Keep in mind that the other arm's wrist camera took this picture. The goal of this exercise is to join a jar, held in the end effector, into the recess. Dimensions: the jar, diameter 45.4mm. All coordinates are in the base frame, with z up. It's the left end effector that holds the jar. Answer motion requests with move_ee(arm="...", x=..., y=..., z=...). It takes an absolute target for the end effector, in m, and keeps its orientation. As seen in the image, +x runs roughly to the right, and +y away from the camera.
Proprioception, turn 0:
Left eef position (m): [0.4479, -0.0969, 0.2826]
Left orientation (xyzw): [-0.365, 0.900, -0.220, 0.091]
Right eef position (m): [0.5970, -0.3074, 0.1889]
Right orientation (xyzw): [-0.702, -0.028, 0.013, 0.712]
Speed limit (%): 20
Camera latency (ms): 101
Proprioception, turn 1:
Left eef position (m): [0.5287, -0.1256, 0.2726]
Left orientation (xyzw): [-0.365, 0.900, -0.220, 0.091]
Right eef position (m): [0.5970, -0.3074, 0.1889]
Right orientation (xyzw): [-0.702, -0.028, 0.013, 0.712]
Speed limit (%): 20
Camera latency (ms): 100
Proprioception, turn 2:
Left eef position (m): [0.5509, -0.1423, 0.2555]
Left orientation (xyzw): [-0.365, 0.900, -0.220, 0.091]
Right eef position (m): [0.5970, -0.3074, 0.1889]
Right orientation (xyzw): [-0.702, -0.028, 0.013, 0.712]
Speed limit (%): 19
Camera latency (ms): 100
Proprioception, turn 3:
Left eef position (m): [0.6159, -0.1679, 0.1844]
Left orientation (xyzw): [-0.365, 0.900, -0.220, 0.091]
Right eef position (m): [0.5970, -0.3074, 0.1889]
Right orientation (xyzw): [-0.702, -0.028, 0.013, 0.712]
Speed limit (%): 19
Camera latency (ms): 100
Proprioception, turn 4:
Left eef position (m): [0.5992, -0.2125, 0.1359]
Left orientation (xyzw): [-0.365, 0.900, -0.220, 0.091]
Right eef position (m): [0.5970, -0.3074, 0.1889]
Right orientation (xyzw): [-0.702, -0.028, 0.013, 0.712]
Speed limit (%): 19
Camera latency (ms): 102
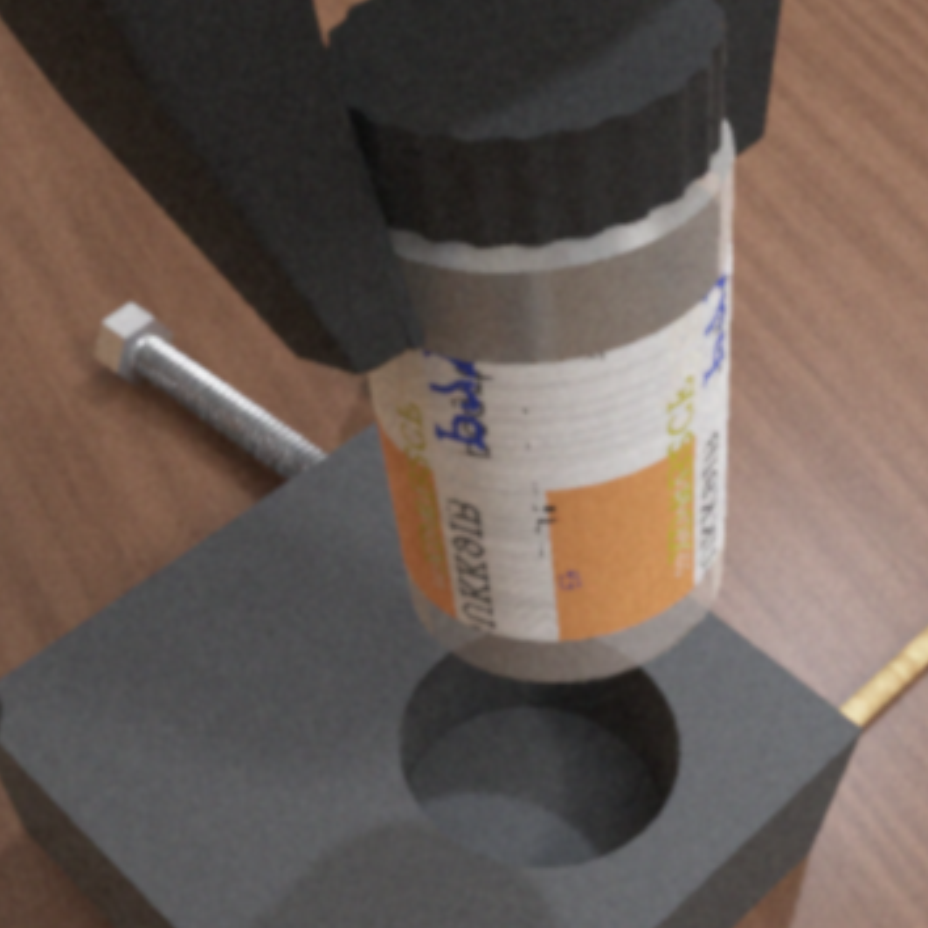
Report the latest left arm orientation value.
[-0.365, 0.900, -0.220, 0.091]
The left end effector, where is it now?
[0.5992, -0.2125, 0.1359]
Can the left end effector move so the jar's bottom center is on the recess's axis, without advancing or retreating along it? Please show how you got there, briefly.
Now at [0.5992, -0.2125, 0.1359]
Move by [-0.0013, 0.0003, 0.0000]
x: 0.5992 - 0.0013 = 0.5979
y: -0.2125 + 0.0003 = -0.2122
z: 0.1359 + 0.0000 = 0.1359
Answer: move_ee(arm="left", x=0.5979, y=-0.2122, z=0.1359)
